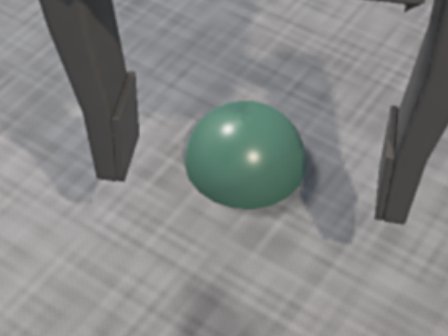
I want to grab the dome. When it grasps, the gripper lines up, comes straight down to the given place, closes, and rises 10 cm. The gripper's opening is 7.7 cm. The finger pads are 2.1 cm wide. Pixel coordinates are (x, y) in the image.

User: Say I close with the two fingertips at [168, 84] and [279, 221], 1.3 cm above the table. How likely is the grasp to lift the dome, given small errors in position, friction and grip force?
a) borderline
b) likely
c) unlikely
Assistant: a
